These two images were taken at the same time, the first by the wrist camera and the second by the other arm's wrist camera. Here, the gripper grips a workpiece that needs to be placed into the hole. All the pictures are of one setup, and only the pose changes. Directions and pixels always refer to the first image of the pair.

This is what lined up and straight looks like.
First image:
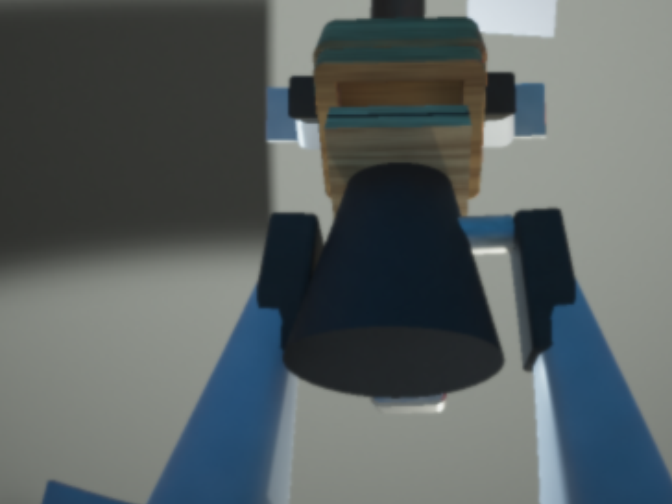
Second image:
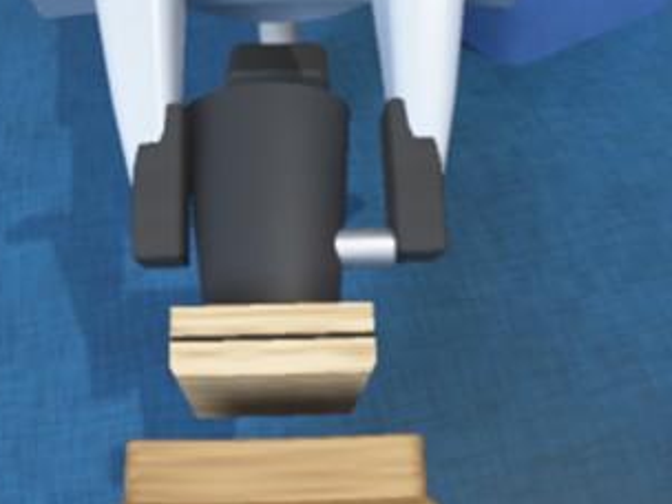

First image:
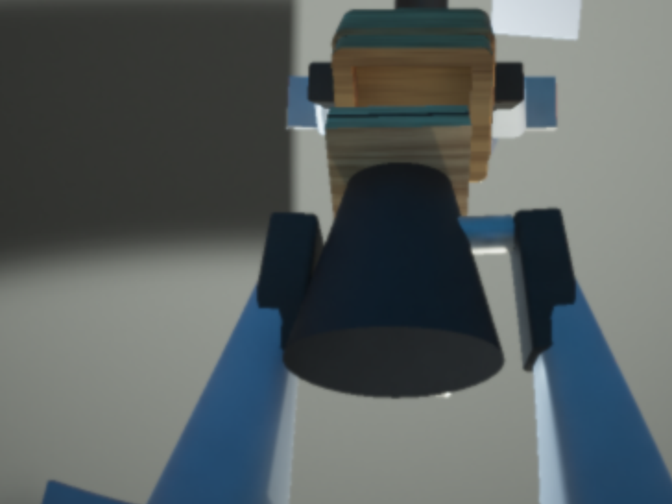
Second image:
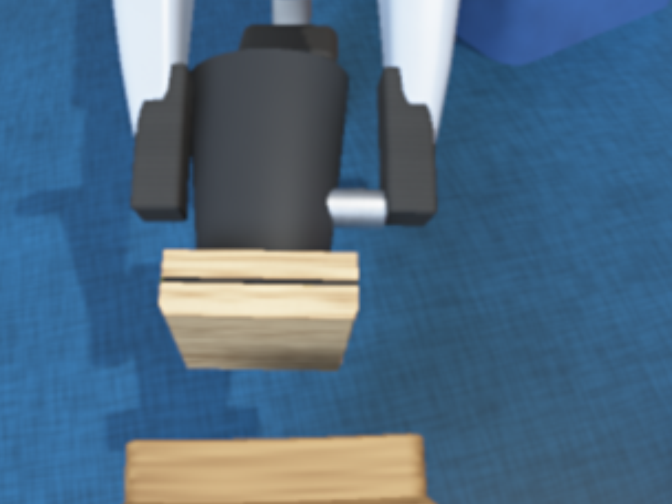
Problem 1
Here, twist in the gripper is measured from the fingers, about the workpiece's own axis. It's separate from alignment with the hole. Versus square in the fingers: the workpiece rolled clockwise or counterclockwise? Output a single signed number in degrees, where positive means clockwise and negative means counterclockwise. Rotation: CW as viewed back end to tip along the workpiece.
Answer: 0

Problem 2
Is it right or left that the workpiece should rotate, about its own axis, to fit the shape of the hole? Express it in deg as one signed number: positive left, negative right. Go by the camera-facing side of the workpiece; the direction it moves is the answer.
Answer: 0

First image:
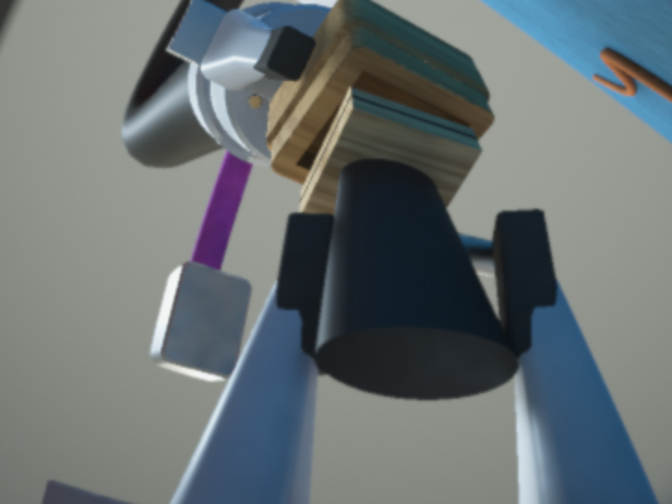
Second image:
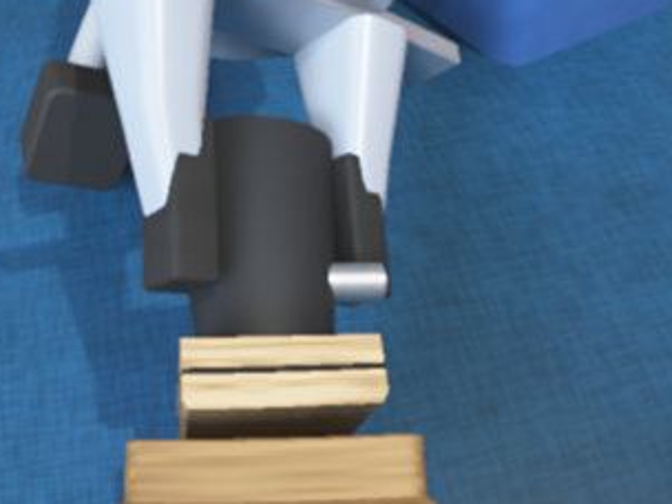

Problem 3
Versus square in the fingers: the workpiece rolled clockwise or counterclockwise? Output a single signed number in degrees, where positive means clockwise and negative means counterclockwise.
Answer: 27

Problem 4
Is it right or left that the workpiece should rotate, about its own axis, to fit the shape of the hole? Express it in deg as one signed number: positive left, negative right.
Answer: -9
